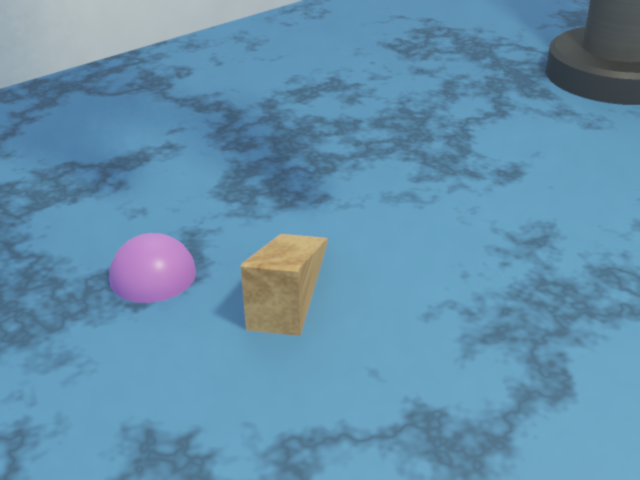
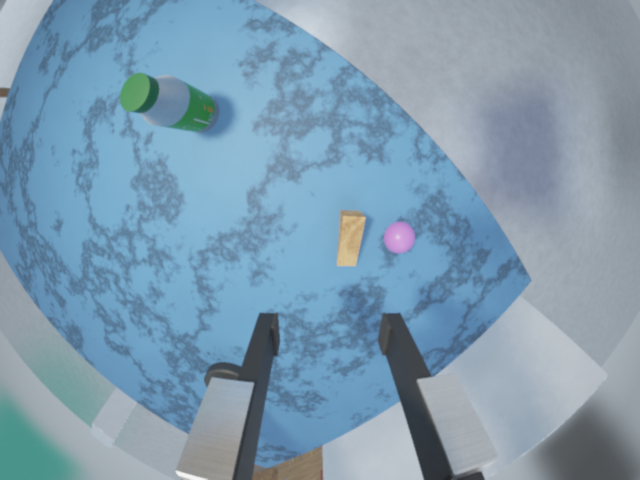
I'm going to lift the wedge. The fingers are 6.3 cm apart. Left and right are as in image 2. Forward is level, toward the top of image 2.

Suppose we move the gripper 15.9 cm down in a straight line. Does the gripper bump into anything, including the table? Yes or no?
Yes
